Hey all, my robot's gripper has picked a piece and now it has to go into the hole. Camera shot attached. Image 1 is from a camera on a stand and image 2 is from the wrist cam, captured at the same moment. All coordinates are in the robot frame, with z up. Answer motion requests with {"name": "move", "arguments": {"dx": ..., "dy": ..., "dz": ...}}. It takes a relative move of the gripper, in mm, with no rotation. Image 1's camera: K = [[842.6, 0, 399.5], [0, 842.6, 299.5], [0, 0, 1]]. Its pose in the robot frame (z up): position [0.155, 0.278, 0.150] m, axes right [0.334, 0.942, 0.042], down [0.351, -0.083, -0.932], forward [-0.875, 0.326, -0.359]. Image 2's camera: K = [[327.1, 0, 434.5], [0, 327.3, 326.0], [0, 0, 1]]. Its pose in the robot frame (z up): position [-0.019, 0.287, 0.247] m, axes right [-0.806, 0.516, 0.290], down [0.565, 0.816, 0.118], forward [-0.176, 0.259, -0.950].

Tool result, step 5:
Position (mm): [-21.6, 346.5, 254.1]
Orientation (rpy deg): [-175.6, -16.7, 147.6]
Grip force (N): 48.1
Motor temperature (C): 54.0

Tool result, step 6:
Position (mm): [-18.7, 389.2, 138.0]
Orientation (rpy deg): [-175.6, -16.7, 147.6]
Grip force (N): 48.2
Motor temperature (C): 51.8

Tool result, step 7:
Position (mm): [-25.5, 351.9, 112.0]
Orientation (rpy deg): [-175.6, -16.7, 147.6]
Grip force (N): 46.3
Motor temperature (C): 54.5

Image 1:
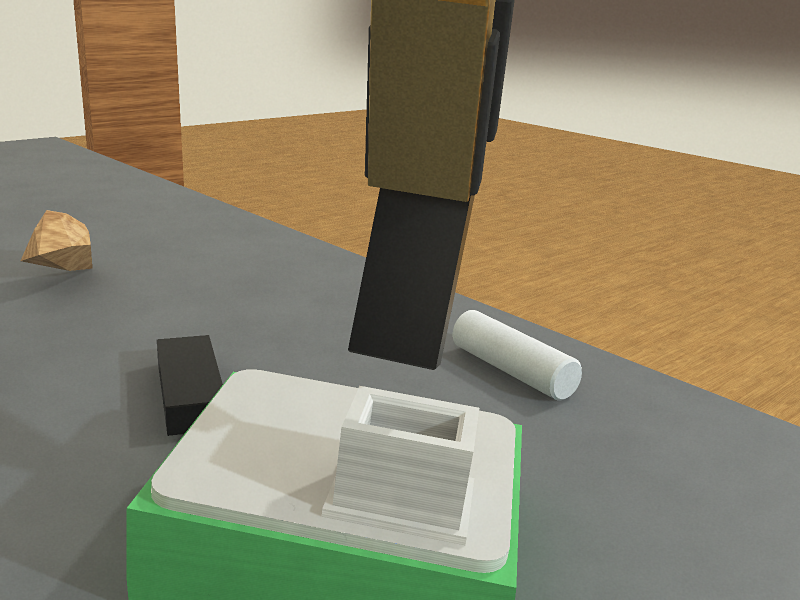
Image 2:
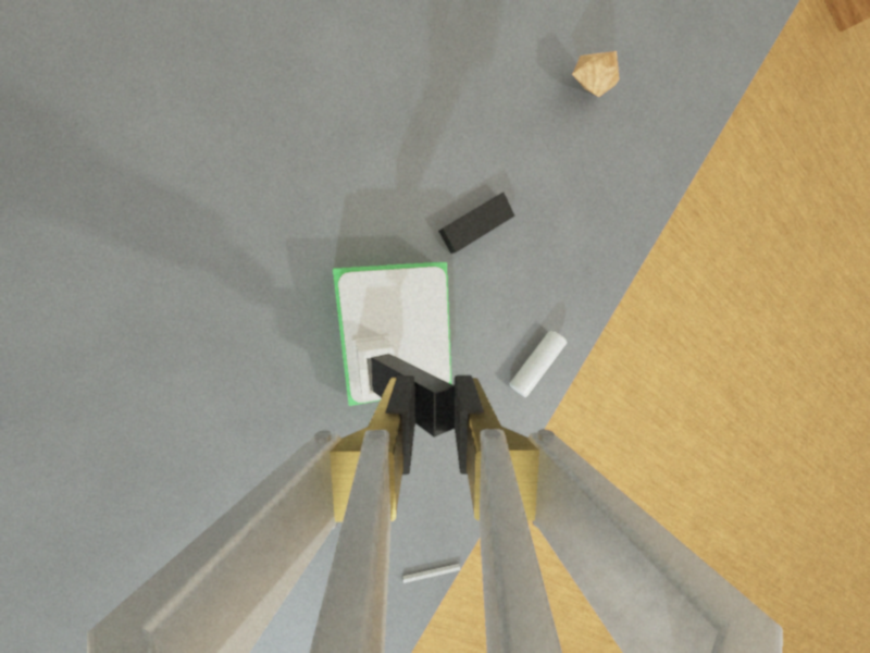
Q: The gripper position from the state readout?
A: [-25.5, 351.9, 112.0]
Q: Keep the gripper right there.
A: {"name": "move", "arguments": {"dx": 0.0, "dy": 0.0, "dz": 0.0}}
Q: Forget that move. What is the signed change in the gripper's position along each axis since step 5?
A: [-3.9, 5.4, -142.1]
